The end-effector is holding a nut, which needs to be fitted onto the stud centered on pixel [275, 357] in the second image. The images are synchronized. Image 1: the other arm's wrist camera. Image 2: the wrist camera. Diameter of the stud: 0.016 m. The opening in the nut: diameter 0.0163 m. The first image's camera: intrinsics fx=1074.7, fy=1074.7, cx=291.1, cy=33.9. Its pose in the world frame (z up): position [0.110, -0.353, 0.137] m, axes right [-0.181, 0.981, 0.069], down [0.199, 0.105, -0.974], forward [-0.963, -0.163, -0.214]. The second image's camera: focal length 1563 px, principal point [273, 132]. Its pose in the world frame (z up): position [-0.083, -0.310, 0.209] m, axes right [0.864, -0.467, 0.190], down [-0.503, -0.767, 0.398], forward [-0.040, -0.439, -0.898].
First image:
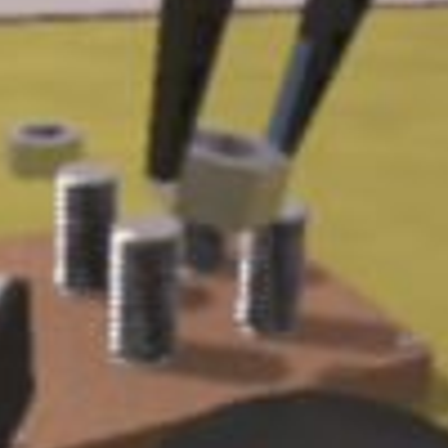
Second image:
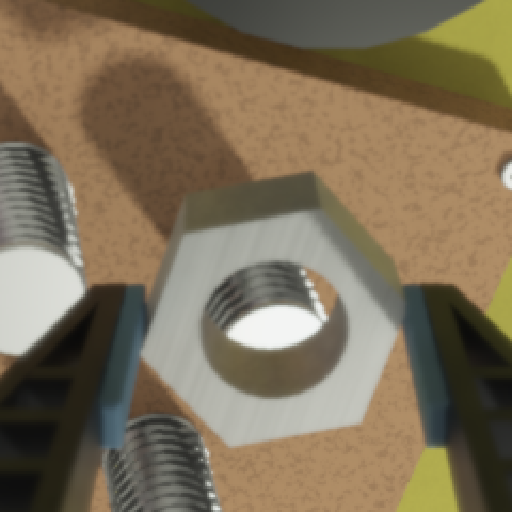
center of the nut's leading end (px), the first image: [210, 204]
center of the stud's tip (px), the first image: [147, 224]
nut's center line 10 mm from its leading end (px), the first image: [221, 160]
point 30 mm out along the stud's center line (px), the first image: [153, 94]
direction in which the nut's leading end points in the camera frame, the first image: [-0.26, 0.95, 0.17]
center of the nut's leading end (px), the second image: [269, 283]
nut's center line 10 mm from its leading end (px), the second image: [273, 317]
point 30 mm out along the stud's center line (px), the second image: [328, 502]
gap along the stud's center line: 8.9 mm
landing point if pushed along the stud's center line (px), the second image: [255, 247]
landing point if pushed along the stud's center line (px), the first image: [208, 243]

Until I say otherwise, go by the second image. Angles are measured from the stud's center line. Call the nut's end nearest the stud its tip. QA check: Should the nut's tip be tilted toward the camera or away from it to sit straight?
The tip should be tilted 10° toward the camera.

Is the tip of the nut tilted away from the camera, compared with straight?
Yes

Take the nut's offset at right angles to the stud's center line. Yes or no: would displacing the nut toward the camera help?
No

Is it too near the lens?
Yes

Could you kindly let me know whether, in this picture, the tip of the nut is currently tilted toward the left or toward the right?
The tip is tilted toward the right.

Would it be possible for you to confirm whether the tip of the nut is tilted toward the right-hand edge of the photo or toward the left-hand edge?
It is tilted toward the right-hand edge.

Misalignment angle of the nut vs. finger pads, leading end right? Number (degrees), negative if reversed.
-2
